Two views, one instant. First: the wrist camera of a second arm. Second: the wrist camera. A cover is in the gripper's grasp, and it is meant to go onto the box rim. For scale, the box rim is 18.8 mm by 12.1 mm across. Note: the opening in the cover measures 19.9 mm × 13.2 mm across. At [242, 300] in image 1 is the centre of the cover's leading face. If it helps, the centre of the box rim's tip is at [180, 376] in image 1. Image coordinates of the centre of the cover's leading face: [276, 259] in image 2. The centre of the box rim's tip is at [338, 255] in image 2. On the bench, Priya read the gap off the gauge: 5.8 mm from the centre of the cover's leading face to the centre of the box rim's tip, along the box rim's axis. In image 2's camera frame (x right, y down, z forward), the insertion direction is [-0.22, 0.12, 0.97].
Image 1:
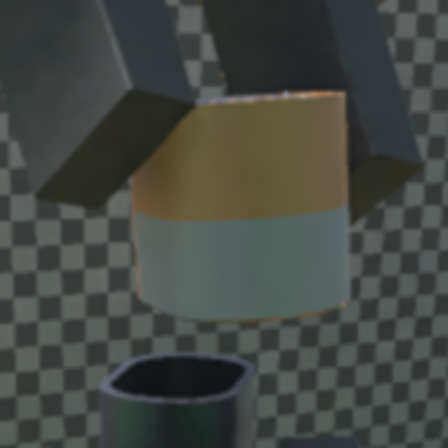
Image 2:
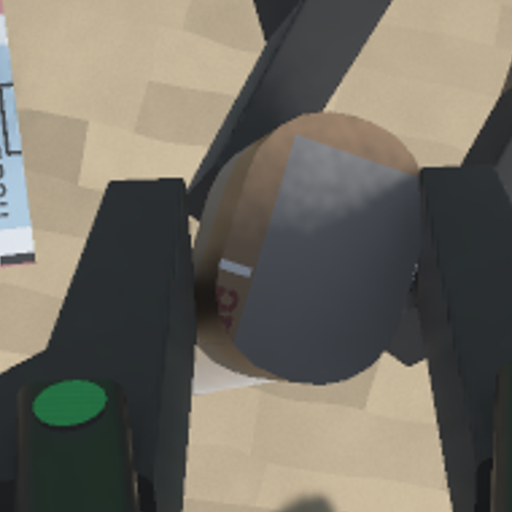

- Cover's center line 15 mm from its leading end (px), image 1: [232, 128]
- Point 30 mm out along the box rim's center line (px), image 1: [185, 11]
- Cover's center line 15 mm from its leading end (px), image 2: [317, 249]
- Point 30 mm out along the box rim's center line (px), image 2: [421, 210]
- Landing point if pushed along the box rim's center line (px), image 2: [265, 266]
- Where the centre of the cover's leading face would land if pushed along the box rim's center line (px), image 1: [240, 363]
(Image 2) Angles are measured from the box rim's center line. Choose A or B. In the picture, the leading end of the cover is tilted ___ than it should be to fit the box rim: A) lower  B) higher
B
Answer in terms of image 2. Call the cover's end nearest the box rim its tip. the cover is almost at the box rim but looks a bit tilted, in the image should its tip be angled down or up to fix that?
its tip should be angled down.
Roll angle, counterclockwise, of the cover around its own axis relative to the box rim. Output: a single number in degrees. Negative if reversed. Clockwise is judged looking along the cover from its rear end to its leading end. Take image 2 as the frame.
30.6
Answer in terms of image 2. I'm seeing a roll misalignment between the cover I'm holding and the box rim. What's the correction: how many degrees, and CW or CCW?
30.6° CW
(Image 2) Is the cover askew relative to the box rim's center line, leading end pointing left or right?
Left
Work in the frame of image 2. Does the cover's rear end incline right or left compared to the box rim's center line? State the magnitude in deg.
Right, 3.7°
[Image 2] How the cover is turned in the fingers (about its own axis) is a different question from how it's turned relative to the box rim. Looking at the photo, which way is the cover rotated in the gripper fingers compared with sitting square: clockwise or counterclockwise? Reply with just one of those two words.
clockwise
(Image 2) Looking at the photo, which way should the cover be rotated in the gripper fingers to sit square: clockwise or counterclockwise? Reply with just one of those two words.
counterclockwise
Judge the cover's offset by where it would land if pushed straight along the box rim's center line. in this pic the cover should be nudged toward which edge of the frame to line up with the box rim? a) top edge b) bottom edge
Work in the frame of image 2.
a
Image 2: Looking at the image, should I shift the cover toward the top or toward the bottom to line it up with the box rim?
Shift it toward the top of the image.
